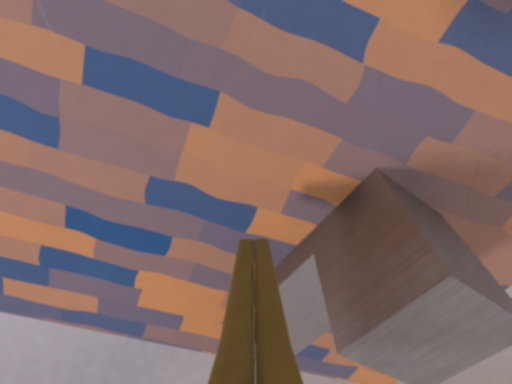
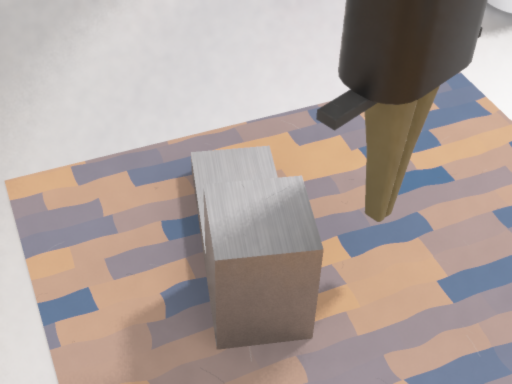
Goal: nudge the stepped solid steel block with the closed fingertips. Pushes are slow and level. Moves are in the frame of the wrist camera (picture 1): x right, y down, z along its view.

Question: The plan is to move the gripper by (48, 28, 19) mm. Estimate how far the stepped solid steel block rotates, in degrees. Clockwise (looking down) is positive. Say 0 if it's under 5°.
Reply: 0

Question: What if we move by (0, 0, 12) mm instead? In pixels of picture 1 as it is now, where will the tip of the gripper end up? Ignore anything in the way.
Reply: (253, 242)
